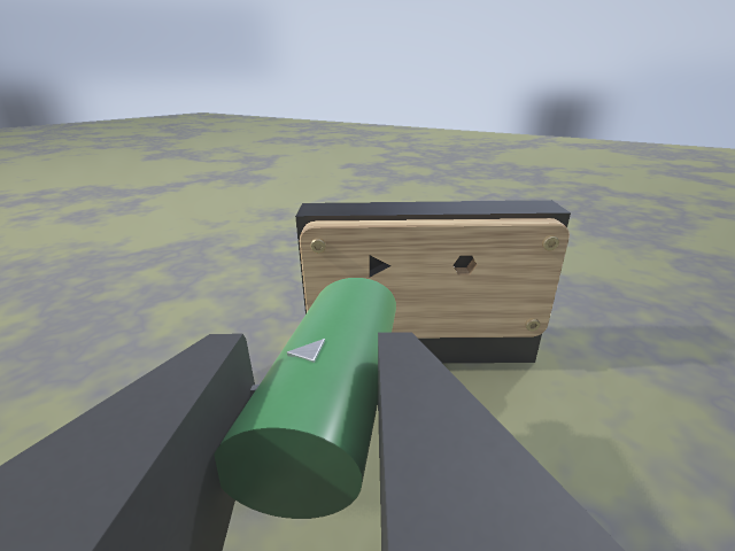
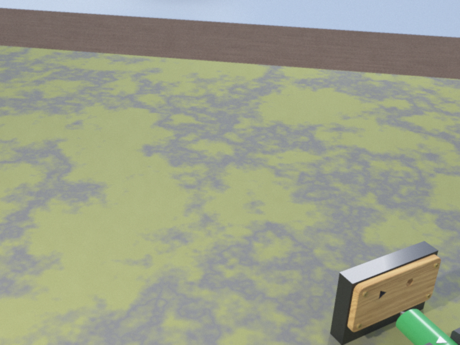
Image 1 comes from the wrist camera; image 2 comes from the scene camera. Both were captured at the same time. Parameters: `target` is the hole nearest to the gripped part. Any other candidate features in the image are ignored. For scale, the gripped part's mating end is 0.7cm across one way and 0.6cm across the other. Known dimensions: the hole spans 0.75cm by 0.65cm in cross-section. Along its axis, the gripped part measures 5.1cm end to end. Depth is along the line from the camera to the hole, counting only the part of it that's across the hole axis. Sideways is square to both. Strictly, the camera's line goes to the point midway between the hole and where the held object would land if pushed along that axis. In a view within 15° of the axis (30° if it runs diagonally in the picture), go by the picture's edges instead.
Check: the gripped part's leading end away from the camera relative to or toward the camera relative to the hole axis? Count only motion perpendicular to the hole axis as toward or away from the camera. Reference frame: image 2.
toward
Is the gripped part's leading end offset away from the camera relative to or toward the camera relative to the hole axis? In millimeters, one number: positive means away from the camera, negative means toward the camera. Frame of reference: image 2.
-5.3
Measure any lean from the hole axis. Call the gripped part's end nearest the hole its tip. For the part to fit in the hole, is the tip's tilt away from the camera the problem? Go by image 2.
Yes
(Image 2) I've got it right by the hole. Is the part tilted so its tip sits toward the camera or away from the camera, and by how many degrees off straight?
Tip away from the camera, 10°
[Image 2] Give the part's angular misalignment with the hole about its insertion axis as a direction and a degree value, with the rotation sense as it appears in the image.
anticlockwise 11 deg
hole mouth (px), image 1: [376, 266]
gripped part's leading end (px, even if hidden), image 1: [359, 297]
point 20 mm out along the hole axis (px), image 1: [378, 300]
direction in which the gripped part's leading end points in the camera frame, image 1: [0.15, -0.37, 0.92]
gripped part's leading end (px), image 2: [403, 314]
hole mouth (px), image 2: [381, 294]
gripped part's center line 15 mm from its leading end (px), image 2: [418, 328]
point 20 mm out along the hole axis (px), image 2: [403, 312]
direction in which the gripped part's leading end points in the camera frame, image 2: [-0.36, -0.36, 0.86]
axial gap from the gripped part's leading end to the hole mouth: 23.3 mm
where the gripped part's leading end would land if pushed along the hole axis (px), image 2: [377, 292]
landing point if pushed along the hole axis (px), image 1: [360, 257]
